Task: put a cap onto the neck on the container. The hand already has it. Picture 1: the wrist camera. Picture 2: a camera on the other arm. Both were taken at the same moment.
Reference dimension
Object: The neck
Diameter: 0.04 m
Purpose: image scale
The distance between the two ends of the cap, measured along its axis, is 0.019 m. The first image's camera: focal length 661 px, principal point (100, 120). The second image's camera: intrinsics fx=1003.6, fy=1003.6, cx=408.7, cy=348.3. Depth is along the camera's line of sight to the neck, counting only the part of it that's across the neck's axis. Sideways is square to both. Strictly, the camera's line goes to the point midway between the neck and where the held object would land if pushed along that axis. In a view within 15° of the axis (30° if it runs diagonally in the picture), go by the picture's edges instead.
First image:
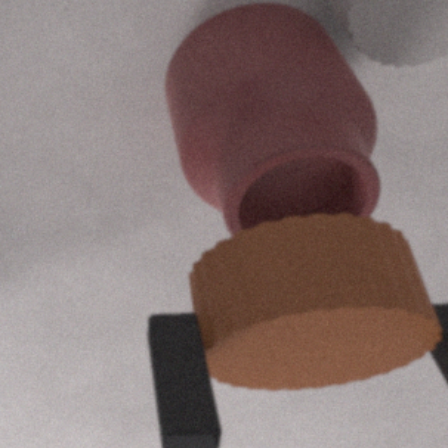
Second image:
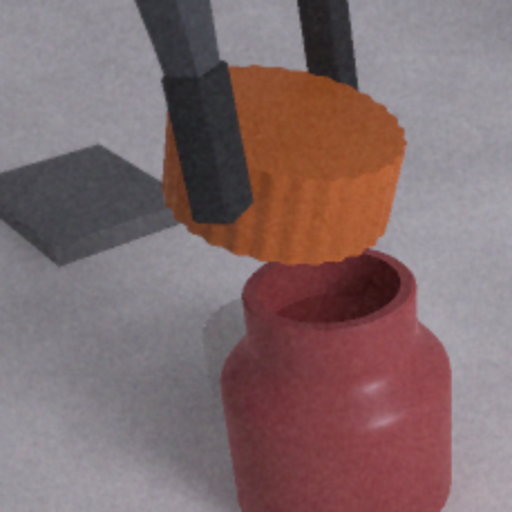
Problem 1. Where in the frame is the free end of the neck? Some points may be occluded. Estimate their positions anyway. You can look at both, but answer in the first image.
(302, 206)
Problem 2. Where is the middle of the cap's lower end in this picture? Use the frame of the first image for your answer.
(296, 269)
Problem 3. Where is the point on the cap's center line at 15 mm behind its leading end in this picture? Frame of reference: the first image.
(312, 336)
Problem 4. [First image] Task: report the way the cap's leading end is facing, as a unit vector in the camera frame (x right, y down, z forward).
[-0.04, -0.78, 0.63]
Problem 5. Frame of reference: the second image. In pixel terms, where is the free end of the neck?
(329, 284)
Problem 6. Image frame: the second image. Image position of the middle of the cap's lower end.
(277, 199)
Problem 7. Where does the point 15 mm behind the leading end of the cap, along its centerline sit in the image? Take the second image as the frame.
(287, 135)
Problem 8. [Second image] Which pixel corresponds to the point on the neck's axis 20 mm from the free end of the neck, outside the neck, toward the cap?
(322, 205)
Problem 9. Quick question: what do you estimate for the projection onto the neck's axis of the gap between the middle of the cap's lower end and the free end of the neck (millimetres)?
25.1 mm
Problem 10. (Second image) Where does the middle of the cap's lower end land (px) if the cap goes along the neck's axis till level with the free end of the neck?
(288, 303)
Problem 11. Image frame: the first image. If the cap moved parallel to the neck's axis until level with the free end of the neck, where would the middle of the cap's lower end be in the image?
(267, 190)
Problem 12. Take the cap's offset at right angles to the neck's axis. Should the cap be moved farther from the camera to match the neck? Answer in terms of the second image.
Yes
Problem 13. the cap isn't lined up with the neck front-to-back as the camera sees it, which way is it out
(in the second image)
forward, toward the camera
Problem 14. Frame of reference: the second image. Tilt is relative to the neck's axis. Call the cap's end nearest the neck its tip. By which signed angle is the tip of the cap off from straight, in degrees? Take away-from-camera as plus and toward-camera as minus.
+6°
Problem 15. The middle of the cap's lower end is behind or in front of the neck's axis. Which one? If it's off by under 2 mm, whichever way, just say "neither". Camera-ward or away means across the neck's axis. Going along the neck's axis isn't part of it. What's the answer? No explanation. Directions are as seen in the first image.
In front
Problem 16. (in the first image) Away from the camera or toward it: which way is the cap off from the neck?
toward
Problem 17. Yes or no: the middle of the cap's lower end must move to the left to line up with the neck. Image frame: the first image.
No
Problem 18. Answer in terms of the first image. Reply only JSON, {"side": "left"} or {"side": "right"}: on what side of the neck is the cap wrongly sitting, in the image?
{"side": "left"}
